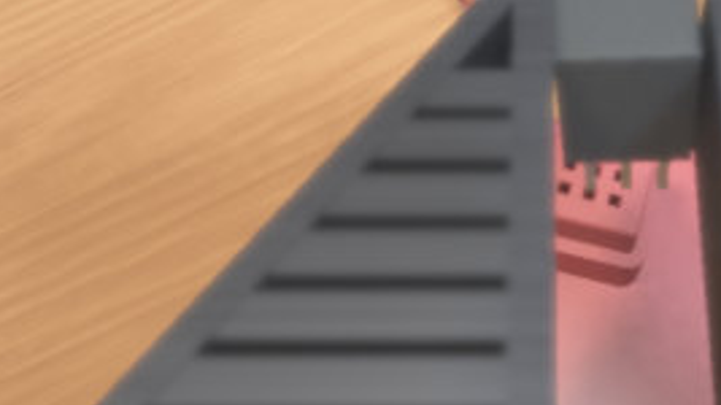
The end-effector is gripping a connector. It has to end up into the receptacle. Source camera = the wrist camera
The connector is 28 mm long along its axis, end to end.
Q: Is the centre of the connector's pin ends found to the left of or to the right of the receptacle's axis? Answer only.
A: Right
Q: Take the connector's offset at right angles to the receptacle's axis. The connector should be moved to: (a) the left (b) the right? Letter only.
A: a
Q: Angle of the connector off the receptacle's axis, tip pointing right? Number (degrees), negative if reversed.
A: +6.3
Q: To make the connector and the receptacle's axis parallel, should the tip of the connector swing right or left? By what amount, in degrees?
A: 6.3° left
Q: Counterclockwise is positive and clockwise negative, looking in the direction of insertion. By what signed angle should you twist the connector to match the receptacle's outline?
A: -14.2°
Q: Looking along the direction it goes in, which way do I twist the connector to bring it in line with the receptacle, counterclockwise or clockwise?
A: Twist it 14.2° clockwise.
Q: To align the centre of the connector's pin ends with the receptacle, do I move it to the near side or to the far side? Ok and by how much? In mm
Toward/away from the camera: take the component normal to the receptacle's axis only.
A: 10.1 mm to the far side
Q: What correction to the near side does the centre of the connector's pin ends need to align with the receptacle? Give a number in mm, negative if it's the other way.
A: -10.1
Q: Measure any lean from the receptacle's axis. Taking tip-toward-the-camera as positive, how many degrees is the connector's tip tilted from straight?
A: 7.2 degrees
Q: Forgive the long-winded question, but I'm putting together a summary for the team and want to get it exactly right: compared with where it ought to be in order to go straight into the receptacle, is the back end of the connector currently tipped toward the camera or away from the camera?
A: Away
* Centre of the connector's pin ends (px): [625, 168]
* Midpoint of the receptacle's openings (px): [592, 181]
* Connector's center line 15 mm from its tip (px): [625, 94]
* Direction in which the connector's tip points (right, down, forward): [0.07, 0.54, 0.84]
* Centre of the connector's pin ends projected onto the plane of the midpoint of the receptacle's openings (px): [601, 258]
